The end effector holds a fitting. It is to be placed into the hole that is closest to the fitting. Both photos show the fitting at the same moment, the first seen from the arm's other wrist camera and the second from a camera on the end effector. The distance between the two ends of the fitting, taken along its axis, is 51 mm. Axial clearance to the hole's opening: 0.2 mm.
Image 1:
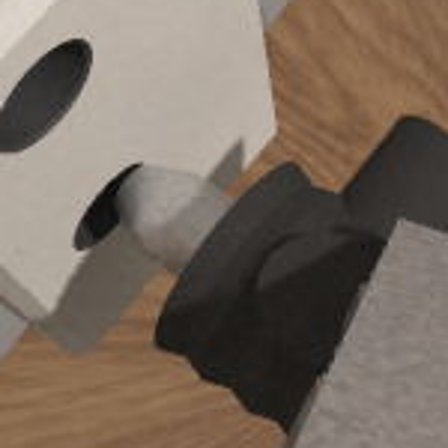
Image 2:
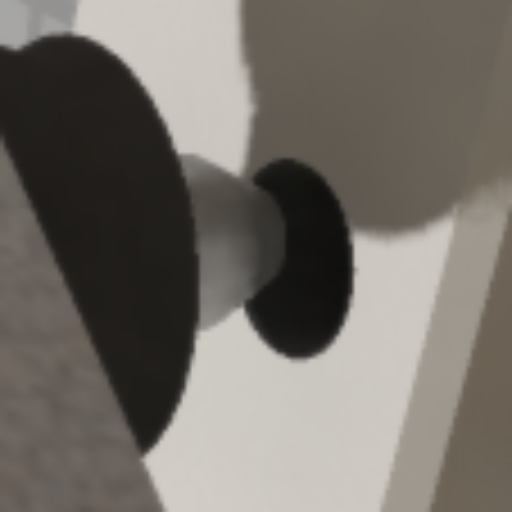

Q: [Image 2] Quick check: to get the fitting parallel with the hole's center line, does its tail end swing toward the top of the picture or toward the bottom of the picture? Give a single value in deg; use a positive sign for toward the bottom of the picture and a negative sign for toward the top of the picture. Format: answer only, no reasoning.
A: -1
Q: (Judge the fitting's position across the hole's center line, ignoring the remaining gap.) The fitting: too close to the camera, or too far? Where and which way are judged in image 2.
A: Too far
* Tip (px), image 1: [132, 186]
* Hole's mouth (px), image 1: [110, 207]
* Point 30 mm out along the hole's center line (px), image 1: [378, 402]
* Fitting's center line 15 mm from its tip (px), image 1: [266, 282]
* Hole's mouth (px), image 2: [291, 259]
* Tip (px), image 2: [257, 235]
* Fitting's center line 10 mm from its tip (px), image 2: [88, 253]
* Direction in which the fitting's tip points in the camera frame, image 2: [0.83, -0.10, 0.54]
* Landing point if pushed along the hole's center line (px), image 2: [260, 234]
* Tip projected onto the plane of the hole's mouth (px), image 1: [130, 185]
